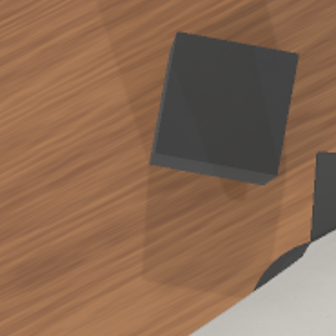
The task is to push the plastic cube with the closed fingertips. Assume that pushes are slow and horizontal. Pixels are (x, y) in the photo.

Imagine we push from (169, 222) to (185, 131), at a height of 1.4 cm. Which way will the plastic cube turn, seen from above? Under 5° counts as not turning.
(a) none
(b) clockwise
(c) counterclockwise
b
